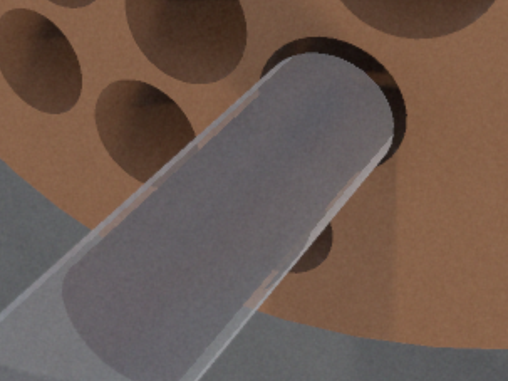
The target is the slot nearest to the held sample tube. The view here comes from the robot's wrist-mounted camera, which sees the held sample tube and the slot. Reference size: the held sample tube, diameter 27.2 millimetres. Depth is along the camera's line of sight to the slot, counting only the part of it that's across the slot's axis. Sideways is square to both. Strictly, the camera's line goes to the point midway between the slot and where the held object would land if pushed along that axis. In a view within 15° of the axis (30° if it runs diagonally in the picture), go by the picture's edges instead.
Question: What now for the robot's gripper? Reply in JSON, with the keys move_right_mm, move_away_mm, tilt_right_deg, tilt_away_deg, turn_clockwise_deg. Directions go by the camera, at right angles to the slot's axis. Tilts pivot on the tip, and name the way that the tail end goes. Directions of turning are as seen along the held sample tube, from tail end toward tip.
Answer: {"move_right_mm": -0.5, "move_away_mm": -0.5, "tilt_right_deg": 0, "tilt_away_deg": 0, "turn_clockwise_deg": 0}
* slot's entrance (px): [328, 106]
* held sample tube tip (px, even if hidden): [326, 113]
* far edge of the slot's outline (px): [287, 149]
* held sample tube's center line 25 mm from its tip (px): [264, 177]
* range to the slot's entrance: 18.1 cm
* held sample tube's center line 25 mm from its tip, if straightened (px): [264, 177]
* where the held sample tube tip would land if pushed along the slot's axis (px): [329, 110]
